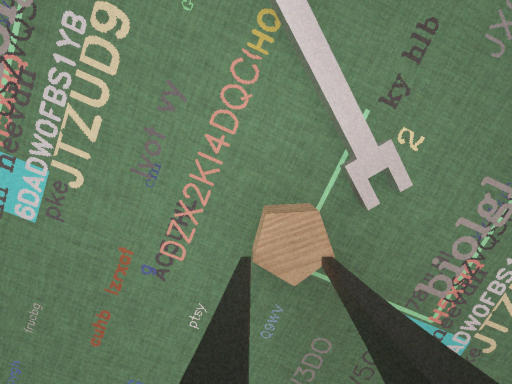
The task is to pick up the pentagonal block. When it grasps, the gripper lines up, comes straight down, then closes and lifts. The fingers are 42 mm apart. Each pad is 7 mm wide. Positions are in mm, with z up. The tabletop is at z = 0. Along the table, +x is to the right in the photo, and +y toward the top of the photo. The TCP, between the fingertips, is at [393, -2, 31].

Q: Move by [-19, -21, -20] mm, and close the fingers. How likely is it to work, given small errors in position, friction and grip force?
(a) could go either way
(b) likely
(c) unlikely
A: c

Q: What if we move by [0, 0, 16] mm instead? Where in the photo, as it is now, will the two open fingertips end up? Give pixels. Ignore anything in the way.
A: [250, 276] and [331, 275]

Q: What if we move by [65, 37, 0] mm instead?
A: [366, 198] and [439, 199]
